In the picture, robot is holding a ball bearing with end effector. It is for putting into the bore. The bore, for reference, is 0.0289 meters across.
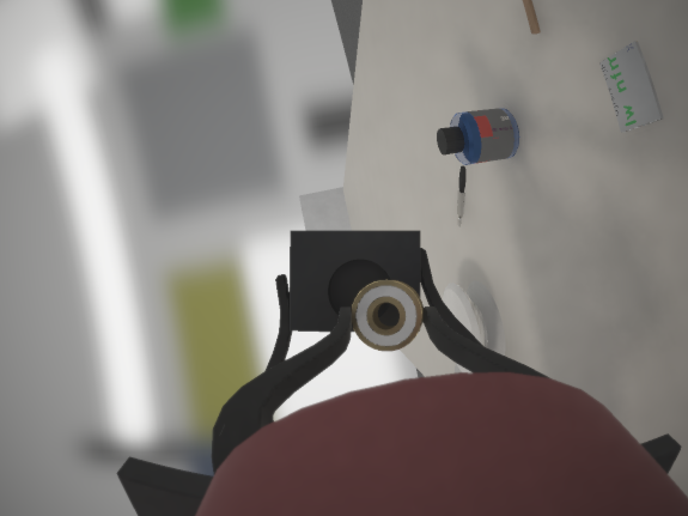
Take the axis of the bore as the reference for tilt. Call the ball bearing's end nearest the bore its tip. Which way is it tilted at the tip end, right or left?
right
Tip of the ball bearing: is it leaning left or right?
Right.
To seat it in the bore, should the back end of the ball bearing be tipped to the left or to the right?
right
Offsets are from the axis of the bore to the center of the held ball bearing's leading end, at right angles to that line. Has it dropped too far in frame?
Yes
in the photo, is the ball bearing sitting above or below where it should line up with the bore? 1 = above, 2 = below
2
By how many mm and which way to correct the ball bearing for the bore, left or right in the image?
13 mm left
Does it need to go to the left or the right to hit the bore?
left
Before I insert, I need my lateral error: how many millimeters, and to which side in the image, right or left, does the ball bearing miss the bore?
13 mm, right
